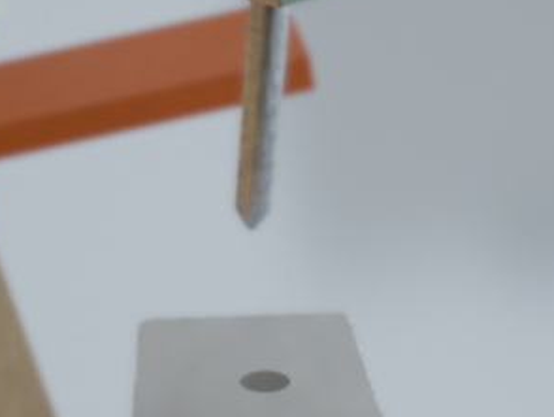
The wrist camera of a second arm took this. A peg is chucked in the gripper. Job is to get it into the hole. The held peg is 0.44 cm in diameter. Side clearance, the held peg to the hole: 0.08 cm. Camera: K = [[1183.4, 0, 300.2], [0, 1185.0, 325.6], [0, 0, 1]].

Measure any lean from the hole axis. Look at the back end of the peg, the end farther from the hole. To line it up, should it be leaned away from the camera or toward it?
Away

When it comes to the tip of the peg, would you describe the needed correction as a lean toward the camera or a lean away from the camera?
Toward

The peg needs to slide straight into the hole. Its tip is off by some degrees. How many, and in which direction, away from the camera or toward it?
8.3 degrees, away from the camera.

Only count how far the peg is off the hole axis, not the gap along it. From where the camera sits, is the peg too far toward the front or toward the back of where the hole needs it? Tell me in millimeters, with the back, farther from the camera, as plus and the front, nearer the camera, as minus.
+3.9 mm

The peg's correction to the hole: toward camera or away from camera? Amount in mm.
Toward camera, 3.9 mm.

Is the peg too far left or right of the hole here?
left

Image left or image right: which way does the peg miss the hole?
Image left

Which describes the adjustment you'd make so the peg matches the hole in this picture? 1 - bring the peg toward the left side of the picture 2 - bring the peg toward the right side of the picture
2

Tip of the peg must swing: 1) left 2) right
2

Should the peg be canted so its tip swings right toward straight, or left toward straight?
Right
